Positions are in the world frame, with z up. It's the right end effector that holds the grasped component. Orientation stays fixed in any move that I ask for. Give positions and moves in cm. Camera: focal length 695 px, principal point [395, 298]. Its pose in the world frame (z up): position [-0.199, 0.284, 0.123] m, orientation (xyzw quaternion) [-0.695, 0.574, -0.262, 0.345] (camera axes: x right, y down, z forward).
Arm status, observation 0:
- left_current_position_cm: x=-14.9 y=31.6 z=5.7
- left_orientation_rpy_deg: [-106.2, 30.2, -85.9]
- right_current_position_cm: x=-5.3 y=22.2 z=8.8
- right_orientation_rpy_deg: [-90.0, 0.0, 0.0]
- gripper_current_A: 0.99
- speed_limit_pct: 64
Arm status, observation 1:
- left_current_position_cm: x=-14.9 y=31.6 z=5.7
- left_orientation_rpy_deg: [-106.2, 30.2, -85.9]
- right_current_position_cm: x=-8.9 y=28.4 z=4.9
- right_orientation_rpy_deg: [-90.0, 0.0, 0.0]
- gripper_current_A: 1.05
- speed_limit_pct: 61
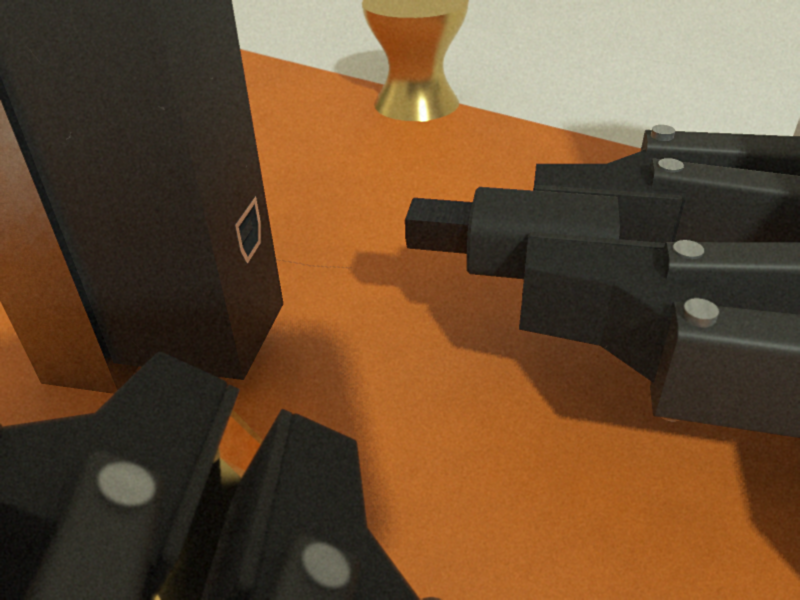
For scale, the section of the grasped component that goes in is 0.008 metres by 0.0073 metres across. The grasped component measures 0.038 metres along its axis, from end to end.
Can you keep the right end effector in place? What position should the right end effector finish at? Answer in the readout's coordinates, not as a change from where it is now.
x=-8.9 y=28.4 z=4.9

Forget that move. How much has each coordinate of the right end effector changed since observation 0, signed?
x=-3.6 y=6.2 z=-3.9

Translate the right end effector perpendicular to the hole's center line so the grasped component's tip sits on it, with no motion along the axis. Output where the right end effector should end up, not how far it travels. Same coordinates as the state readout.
x=-9.6 y=28.4 z=4.9
